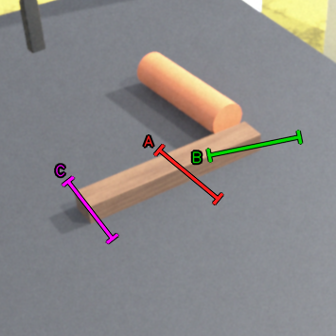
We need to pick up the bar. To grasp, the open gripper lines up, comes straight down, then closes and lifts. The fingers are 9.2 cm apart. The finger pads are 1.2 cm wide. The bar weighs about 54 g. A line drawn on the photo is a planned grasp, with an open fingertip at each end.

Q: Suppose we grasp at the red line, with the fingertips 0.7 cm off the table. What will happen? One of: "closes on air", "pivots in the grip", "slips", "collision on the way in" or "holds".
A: holds
